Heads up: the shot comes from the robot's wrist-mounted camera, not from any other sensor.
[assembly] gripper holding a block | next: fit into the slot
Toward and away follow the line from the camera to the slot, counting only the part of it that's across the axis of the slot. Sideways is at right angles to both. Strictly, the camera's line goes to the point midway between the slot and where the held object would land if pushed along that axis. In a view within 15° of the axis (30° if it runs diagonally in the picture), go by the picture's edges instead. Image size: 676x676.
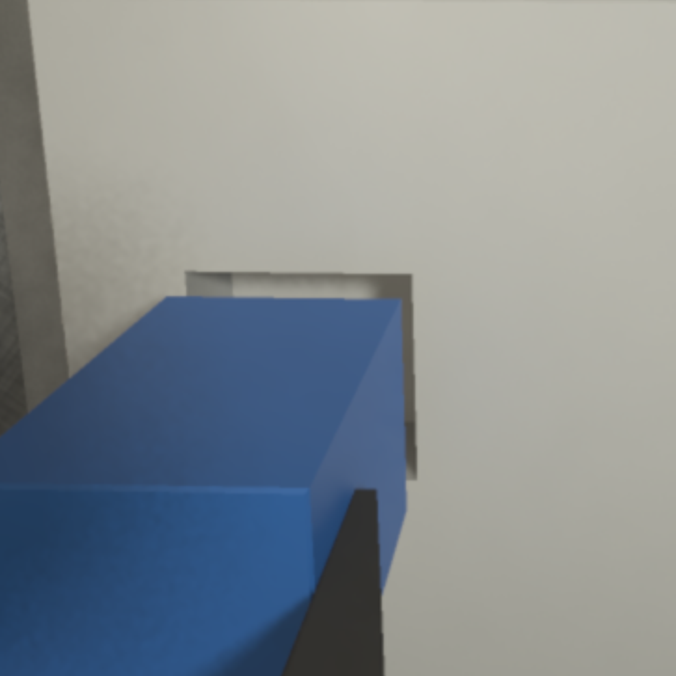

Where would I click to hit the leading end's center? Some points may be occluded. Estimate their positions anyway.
x=290, y=404
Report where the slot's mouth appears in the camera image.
x=303, y=378
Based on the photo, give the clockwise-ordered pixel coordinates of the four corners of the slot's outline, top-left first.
x=184, y=271, x=412, y=274, x=417, y=480, x=201, y=477
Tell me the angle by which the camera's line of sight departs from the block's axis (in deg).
33
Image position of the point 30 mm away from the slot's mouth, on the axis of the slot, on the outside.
x=239, y=480
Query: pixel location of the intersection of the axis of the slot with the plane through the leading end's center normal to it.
x=287, y=404
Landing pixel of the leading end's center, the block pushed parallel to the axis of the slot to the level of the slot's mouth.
x=306, y=378
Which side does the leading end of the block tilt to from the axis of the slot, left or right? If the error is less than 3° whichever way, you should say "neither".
neither
